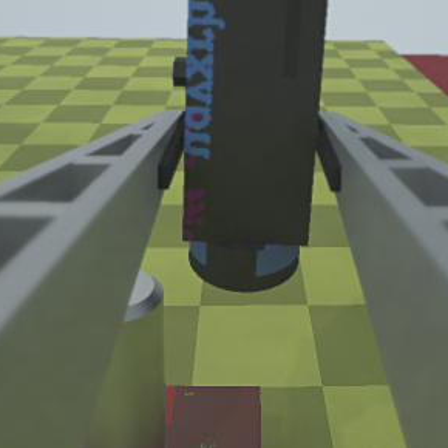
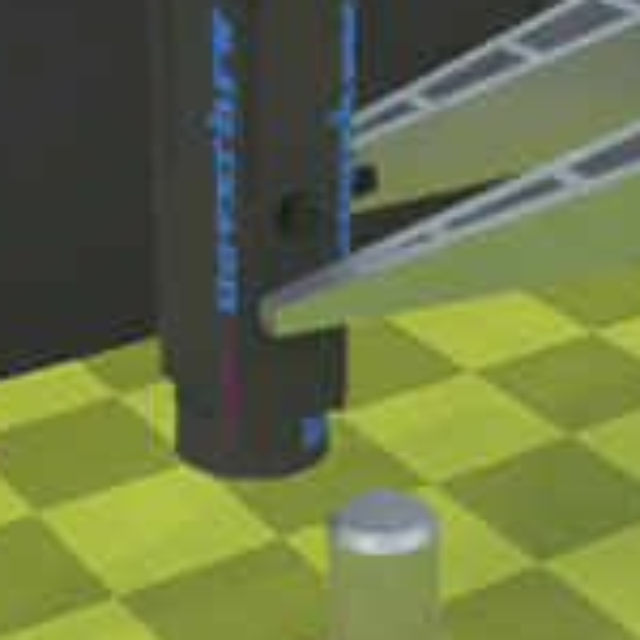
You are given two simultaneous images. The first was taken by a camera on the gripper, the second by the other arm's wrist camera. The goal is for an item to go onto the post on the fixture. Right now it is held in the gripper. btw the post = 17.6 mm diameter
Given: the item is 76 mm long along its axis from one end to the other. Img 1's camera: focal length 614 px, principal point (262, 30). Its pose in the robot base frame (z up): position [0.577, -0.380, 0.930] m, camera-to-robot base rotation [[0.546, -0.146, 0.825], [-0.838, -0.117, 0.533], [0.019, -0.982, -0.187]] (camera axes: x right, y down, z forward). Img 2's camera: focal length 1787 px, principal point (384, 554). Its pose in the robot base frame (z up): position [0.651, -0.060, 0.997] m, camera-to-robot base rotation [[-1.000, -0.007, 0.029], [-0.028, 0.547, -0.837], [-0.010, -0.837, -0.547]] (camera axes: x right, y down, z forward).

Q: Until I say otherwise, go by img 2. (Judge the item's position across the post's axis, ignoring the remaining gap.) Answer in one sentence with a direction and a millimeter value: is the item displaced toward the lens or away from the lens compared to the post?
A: It is displaced 18 mm away from the lens.
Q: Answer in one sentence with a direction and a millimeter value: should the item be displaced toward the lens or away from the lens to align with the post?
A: It should be displaced 18 mm toward the lens.
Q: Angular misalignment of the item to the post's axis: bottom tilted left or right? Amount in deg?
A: Left, 3 degrees
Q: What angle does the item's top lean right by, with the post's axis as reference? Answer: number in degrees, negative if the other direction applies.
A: 3
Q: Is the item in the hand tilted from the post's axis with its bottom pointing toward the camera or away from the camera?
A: Toward
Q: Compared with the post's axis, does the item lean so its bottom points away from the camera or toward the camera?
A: Toward
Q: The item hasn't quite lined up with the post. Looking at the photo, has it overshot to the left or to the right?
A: It has overshot to the left.
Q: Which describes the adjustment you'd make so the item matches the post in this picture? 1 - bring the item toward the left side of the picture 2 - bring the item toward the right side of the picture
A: 2
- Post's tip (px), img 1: (120, 287)
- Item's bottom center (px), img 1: (243, 256)
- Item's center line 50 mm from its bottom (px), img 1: (255, 41)
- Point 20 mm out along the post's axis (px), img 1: (118, 197)
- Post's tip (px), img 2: (382, 512)
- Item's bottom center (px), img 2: (252, 447)
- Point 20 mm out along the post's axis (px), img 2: (381, 396)
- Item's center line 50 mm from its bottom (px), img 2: (250, 140)
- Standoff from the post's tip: 2 mm
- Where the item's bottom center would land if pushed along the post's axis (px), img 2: (252, 457)
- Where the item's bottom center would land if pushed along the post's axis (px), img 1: (243, 264)
